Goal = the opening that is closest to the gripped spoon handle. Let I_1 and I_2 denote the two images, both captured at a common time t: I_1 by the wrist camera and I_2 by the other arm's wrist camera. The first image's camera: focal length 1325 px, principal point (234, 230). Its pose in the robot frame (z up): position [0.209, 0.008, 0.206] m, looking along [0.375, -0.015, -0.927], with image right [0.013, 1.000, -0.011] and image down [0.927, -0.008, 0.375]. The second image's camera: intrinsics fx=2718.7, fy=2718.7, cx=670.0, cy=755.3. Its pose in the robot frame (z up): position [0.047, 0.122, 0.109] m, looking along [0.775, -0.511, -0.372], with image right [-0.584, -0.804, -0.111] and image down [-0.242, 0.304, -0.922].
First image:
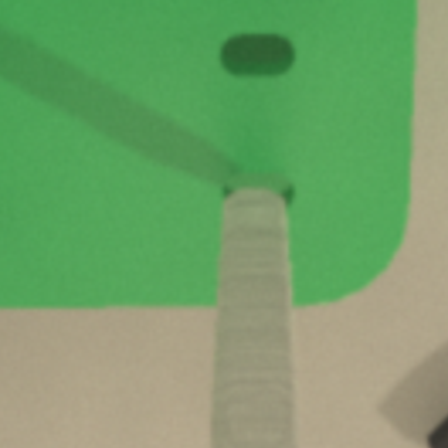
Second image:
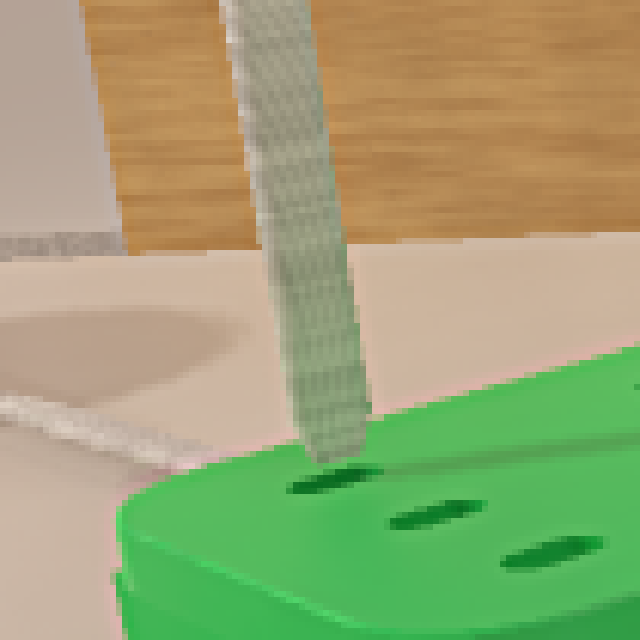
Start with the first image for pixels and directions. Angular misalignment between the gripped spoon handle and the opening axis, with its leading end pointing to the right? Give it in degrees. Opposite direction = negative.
0
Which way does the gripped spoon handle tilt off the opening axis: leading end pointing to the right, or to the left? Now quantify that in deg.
0 degrees
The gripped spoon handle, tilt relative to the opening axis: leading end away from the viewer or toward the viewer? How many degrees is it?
0 degrees
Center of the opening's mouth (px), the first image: (258, 192)
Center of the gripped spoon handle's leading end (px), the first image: (253, 196)
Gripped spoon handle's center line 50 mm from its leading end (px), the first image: (255, 377)
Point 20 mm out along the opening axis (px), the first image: (259, 251)
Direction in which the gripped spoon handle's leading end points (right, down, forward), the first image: [0.01, -0.37, 0.93]
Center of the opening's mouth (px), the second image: (334, 479)
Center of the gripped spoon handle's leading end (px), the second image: (337, 457)
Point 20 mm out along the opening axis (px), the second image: (299, 269)
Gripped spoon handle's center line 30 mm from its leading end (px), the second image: (285, 135)
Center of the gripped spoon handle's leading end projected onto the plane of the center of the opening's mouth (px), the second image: (341, 478)
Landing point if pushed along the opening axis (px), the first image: (253, 191)
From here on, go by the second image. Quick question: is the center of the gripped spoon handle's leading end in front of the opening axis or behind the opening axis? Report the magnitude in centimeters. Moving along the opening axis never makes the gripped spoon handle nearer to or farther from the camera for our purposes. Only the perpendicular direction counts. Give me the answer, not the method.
Behind, 0.01 cm
